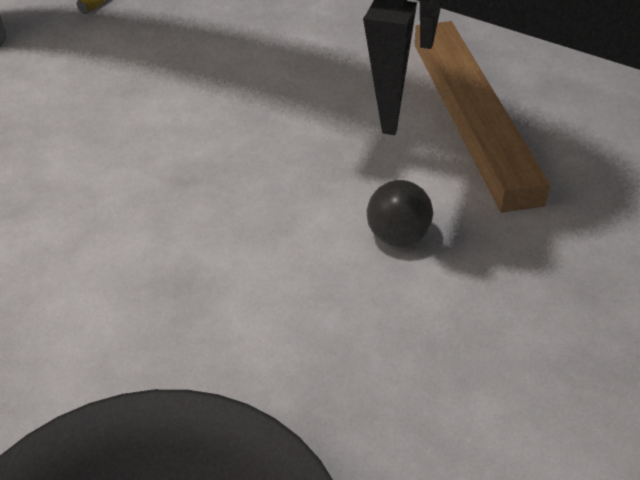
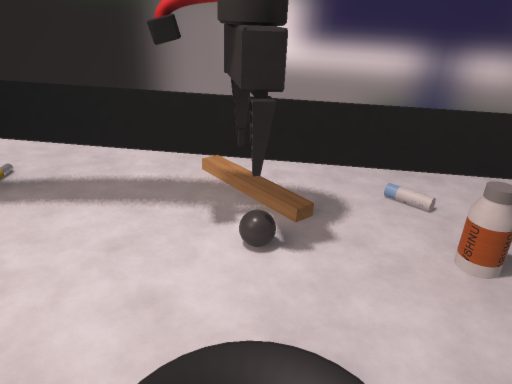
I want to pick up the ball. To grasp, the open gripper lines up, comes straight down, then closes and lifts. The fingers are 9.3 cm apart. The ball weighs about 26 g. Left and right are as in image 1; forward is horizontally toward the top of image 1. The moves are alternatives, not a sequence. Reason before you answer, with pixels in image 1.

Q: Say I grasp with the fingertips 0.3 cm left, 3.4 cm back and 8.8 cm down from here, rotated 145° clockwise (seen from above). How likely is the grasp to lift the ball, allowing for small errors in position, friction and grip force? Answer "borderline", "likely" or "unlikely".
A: Open fingertips: (378, 183) and (429, 273)
Their height above the table: 0.6 cm
Way in: clear.
The fingers overlap it by 3.8 cm from their tips.
Width at the pads: 4.3 cm
Once gripped, the pads press on it head-on.
Weight: about 26 g
Center of mass: (399, 213), 0.4 cm horizontally from the middle of where it's gripped
The pads can hold that.
Answer: likely

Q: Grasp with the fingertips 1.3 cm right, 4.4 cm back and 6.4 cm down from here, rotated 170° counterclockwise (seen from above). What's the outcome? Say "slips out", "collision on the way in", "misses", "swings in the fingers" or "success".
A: Open fingertips: (400, 254) and (455, 167)
Their height above the table: 3.0 cm
Way in: clear.
The fingers overlap it by 0.8 cm from their tips.
They meet a corner or a slope.
That's too steep for friction to hold.
Answer: slips out

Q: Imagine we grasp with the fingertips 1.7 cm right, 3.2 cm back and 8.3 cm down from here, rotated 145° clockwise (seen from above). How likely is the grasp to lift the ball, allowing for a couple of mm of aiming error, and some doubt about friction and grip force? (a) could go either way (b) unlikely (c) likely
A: Open fingertips: (405, 176) and (459, 265)
Their height above the table: 1.0 cm
Way in: clear.
The fingers overlap it by 2.1 cm from their tips.
They meet a corner or a slope.
That's too steep for friction to hold.
Answer: b

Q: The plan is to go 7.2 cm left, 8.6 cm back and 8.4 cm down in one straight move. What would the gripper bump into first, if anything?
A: Path of the gripper's tip: (409, 86) to (297, 279)
Height above the table: 9.4 cm to 1.0 cm
Nothing is in the way.
Answer: Nothing

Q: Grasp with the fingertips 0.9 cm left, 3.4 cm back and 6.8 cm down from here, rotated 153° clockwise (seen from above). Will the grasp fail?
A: Open fingertips: (379, 160) and (411, 252)
Their height above the table: 2.6 cm
Way in: clear.
The fingers overlap it by 1.8 cm from their tips.
Width at the pads: 4.1 cm
Once gripped, the pads press on it about 10° from head-on.
Weight: about 26 g
Center of mass: (399, 213), 0.3 cm horizontally from the middle of where it's gripped
The pads can hold that.
Answer: No.
